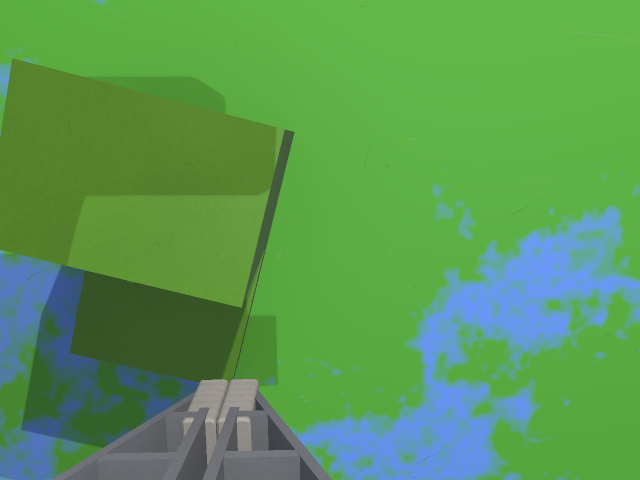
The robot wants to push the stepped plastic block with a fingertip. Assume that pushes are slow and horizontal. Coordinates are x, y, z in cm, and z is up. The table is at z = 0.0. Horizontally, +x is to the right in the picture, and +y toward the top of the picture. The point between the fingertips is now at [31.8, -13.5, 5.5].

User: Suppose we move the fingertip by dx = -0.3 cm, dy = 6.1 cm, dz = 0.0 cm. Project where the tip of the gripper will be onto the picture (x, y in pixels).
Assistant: [209, 155]

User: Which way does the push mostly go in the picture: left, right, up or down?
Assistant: up

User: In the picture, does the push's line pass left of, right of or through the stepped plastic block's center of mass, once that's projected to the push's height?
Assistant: Right of it

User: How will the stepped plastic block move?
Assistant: It slides, and turns counterclockwise by about 35° (seen from above).
